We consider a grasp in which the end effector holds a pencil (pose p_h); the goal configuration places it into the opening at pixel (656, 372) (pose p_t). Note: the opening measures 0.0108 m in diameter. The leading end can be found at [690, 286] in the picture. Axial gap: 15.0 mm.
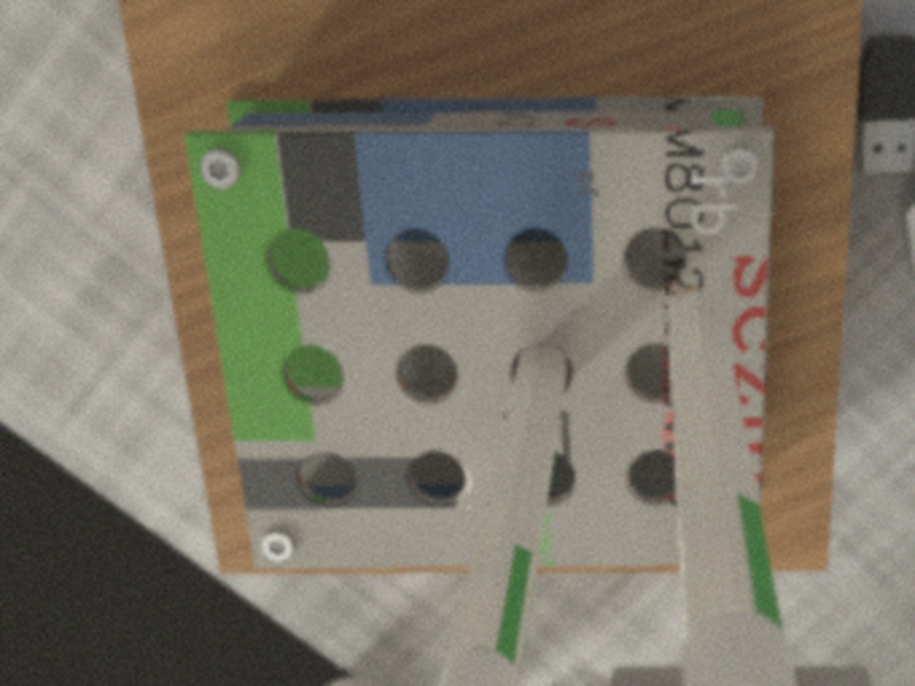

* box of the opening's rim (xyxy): [626, 343, 686, 400]
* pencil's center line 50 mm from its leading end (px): [701, 375]
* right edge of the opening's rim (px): [686, 371]
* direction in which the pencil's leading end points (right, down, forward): [-0.01, -0.45, 0.90]
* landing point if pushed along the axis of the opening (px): [688, 261]
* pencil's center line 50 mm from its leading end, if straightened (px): [698, 398]
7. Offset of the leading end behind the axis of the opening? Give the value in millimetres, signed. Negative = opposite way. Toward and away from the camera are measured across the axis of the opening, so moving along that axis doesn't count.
-20.0
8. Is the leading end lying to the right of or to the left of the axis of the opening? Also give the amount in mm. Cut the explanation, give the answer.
right, 6.3 mm
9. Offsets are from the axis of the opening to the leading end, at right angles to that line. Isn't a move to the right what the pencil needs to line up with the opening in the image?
No
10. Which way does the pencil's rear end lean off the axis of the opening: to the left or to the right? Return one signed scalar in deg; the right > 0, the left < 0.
+0.5
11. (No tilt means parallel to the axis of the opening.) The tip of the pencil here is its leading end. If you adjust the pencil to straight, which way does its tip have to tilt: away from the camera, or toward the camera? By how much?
Toward the camera, 3.7 degrees
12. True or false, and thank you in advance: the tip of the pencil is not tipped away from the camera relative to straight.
False
